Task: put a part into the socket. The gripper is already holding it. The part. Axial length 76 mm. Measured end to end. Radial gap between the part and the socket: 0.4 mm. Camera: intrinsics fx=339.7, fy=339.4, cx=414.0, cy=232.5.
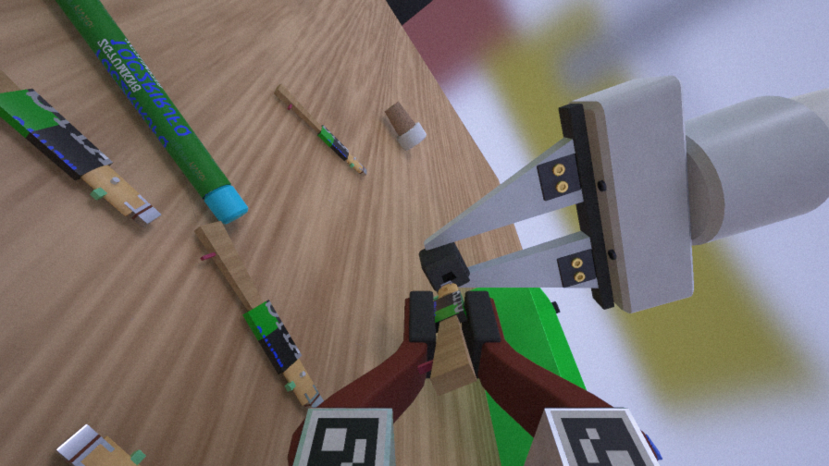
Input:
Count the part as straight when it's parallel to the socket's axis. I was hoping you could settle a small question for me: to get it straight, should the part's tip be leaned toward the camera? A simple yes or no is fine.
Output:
Yes

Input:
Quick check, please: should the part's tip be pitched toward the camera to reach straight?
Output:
Yes

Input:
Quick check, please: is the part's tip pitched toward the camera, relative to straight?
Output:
No

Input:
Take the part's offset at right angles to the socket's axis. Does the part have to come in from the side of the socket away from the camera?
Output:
No

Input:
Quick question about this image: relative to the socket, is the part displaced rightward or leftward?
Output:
It's displaced leftward.

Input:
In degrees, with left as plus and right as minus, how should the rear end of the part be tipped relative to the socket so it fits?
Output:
-4°

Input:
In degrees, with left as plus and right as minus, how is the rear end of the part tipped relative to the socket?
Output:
+4°
